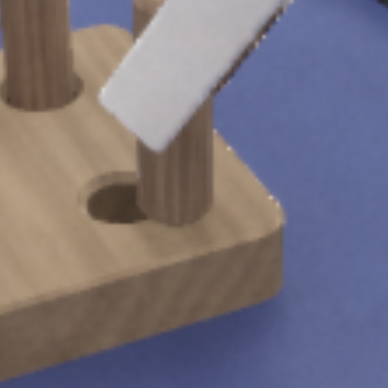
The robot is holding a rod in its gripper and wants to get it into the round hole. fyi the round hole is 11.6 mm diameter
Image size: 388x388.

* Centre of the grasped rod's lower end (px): x=175, y=208
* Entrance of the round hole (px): x=123, y=196
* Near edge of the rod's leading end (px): x=176, y=225
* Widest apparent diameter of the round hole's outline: 76 px
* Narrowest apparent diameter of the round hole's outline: 43 px
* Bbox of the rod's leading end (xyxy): [146, 191, 204, 225]
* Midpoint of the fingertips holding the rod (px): x=161, y=92
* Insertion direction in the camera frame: [0.05, 0.69, 0.72]
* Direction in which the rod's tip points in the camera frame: [0.04, 0.69, 0.73]
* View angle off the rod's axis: 55°
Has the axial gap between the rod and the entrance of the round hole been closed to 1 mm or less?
Yes
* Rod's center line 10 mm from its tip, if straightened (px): x=173, y=151
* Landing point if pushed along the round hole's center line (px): x=175, y=211
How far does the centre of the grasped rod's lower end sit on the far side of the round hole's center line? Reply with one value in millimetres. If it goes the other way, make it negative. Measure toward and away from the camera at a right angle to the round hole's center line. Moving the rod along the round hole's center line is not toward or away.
-4.4
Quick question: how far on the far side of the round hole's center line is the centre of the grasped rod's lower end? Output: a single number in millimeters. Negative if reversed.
-4.4
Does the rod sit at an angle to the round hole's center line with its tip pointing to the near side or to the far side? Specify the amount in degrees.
0°
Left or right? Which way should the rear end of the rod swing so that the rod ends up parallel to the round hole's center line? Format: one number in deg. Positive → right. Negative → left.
-1
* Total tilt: 1°
